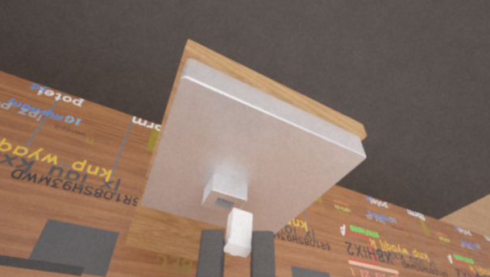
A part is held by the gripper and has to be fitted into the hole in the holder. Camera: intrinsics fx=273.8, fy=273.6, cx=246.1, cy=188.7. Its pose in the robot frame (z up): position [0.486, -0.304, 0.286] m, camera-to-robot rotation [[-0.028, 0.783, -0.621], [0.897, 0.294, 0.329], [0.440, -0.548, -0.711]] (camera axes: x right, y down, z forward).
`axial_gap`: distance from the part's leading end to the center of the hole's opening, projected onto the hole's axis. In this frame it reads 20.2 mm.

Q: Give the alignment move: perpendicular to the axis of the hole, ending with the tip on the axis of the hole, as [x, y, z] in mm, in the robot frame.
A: [0.0, -1.7, -21.9]
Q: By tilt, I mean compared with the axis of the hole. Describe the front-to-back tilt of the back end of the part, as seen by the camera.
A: Leaning toward the camera
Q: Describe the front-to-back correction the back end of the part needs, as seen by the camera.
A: Leaning away from the camera
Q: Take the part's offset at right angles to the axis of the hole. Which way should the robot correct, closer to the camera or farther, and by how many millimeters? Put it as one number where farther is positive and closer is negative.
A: +20 mm
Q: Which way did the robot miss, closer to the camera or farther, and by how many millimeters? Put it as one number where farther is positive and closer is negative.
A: -20 mm
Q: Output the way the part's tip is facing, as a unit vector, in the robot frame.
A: [-0.99, 0.07, -0.10]
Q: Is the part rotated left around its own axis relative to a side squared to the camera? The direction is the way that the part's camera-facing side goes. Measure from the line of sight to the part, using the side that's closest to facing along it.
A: no
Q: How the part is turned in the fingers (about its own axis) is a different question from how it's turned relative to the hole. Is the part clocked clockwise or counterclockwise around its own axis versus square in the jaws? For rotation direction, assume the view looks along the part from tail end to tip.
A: clockwise
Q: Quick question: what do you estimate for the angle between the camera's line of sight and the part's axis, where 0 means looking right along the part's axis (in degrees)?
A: 50 degrees
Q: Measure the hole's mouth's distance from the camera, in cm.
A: 16.8 cm
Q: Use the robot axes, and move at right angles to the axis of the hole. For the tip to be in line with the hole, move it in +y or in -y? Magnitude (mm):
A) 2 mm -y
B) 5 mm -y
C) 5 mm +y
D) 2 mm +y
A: A
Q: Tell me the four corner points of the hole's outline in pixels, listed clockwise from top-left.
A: [217, 197], [235, 202], [229, 209], [213, 204]
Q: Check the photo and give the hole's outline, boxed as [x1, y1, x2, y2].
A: [213, 197, 235, 209]
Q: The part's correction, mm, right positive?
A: -10 mm
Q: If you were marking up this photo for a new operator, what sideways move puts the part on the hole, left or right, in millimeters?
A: Left, 10 mm
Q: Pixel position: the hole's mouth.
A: [224, 203]
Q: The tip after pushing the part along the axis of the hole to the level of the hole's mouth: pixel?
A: [241, 184]
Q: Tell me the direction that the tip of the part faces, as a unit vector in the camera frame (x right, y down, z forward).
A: [0.05, -0.70, 0.71]
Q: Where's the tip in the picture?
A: [240, 214]
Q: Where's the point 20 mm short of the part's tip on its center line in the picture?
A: [237, 248]
